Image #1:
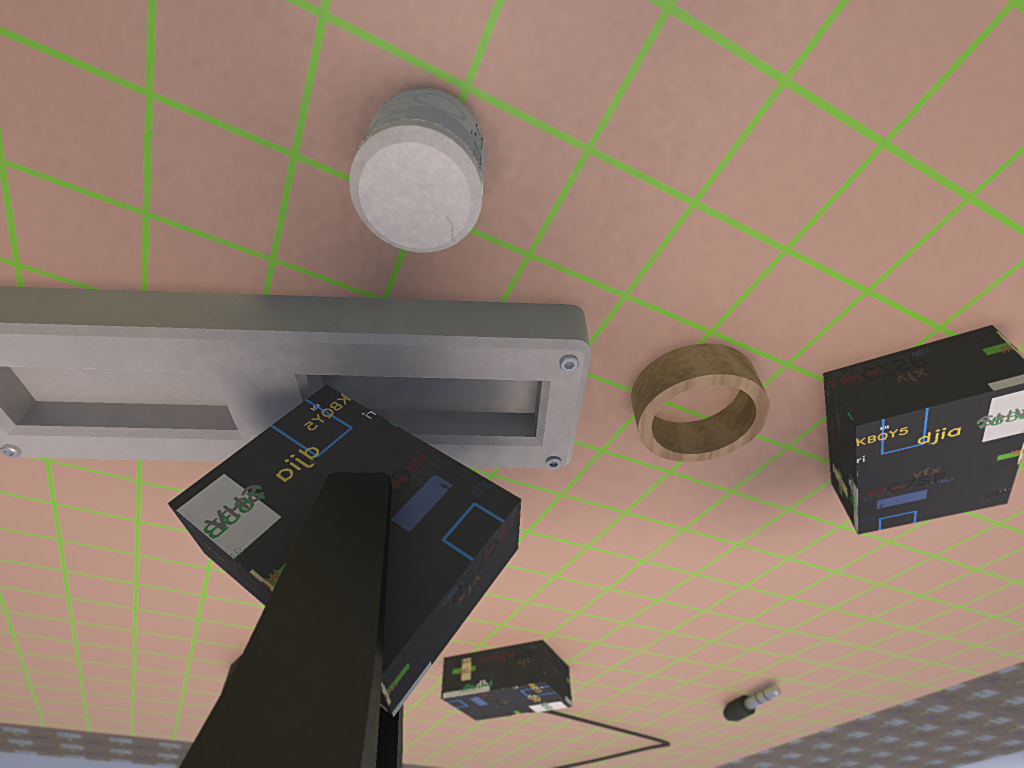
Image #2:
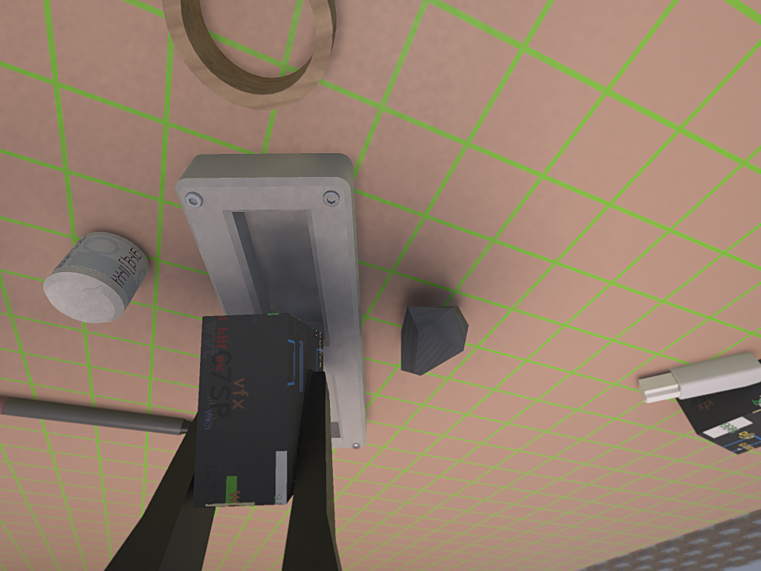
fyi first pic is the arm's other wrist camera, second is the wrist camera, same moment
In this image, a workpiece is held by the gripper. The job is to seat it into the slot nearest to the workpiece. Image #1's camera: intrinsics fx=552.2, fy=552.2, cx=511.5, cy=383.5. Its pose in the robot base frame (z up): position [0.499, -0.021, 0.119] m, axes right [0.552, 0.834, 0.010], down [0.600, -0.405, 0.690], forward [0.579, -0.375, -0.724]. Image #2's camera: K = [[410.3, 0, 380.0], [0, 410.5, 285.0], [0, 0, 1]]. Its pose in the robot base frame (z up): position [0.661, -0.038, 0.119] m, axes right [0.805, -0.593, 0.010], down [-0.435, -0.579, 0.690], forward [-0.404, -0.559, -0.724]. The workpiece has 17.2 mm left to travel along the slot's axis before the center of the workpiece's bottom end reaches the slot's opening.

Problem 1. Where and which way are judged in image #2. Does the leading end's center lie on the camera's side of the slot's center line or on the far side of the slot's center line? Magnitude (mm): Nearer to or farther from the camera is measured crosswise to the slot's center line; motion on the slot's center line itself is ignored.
0.0 mm

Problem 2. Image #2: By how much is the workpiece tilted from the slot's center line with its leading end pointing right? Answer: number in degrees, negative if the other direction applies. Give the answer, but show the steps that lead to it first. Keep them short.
Leading end at [276, 326]
30 mm back along its center line: [274, 426]
If it were straight, that would be at [256, 414]
The difference has a component of 22.2 px right
At about 3.64 px/mm, that's 22.2 / 3.64 = 6.1 mm
Its tail end leans asin(6.1 / 30) = 12° that way, so its leading end points left
Final answer: -12

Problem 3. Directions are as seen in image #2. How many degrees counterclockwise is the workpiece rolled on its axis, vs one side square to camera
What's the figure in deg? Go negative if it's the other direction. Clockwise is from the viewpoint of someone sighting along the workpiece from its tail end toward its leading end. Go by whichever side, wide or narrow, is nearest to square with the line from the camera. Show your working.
Across its leading end, its midline runs from [243, 328] to [309, 325]
Square to the camera, that would run from [241, 327] to [309, 326]
So it's rolled about 14° counterclockwise
Final answer: 14

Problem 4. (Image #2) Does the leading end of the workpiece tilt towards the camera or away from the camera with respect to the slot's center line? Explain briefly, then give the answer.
If it were straight, the workpiece would be seen about 51° from end-on
It's seen about 84° from end-on
Its tail end leans 84 - 51 = 33° away from the camera, so its leading end points towards the camera
Final answer: Towards
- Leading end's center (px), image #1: [419, 463]
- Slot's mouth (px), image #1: [426, 412]
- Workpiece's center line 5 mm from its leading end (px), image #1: [405, 477]
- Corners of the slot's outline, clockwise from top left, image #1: [303, 379], [542, 386], [536, 442], [320, 437]
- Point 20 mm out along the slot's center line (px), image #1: [418, 472]
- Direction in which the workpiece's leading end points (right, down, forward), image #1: [0.56, -0.57, 0.60]
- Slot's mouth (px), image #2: [284, 288]
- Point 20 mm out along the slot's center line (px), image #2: [274, 333]
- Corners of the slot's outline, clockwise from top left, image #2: [230, 215], [305, 214], [325, 343], [269, 344]
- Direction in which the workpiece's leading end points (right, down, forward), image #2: [-0.04, -0.98, 0.20]
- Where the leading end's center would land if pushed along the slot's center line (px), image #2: [284, 288]
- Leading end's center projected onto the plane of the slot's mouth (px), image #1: [426, 413]
